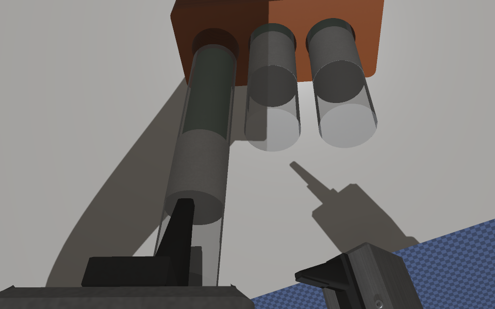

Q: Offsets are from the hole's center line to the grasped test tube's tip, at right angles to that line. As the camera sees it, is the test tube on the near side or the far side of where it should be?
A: the far side
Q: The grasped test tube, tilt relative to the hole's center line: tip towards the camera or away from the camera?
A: Towards
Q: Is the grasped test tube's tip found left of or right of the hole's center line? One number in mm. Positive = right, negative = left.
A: 0.8
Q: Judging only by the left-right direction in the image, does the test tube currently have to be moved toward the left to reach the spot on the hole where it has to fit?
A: Yes
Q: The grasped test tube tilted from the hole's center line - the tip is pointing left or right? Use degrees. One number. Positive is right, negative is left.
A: -1.3
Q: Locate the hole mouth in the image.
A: (215, 50)
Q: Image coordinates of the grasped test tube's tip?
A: (215, 61)
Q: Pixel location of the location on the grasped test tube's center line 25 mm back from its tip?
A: (210, 95)
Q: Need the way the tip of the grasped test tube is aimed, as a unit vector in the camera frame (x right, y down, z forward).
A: [0.03, -0.74, 0.67]
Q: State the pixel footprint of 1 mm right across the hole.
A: 2.1
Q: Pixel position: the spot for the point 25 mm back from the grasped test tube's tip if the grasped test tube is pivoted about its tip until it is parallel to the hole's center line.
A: (209, 92)
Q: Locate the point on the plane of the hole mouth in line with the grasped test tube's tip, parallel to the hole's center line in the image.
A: (216, 56)
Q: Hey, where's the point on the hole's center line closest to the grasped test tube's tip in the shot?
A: (214, 55)
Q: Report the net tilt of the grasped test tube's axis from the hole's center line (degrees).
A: 4.4
